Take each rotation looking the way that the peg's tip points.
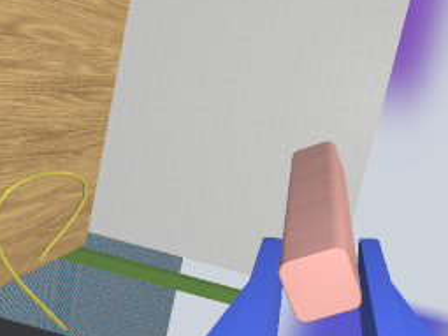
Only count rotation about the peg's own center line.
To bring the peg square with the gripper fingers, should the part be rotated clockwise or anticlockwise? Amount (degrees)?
18° clockwise

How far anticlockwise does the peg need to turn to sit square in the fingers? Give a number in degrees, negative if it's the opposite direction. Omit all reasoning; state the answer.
-18
